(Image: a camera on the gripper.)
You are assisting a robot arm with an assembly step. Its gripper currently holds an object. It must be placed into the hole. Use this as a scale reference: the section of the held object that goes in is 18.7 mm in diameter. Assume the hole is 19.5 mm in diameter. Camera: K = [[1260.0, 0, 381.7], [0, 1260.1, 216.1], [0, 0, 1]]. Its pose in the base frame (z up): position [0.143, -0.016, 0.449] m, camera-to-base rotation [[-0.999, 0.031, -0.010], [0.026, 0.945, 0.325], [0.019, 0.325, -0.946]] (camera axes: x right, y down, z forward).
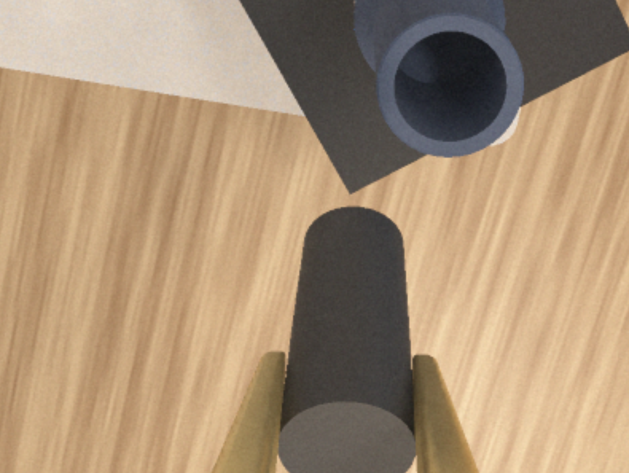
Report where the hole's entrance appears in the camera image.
(450, 87)
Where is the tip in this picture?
(353, 245)
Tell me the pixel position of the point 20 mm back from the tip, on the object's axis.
(350, 326)
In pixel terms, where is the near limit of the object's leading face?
(346, 206)
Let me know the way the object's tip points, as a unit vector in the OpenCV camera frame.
[0.00, -0.63, 0.78]
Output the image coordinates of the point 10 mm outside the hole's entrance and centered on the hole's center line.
(454, 101)
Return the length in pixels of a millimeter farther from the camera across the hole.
5.7
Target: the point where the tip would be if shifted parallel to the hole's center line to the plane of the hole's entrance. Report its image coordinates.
(353, 225)
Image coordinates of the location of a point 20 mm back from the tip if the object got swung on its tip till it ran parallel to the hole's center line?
(353, 290)
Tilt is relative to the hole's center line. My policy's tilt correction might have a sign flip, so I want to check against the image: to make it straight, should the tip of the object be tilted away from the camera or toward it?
The tip should be tilted away from the camera.
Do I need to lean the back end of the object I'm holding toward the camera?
Yes.
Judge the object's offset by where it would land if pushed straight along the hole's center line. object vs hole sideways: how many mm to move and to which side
20 mm, right
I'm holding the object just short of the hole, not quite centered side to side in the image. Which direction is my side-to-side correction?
Rightward.
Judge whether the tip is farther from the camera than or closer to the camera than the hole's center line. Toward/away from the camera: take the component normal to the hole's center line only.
Farther
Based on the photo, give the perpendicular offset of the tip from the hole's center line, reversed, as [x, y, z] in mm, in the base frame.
[-17.4, -24.7, 0.0]
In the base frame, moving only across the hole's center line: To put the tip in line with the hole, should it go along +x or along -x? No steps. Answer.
-x
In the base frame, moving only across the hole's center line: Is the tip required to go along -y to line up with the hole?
Yes
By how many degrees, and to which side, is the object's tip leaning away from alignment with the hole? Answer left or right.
4 degrees, right
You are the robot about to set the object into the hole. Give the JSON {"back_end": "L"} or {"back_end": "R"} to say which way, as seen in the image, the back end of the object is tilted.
{"back_end": "L"}
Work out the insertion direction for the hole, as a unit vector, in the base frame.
[0.00, 0.00, -1.00]
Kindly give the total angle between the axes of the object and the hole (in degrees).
20
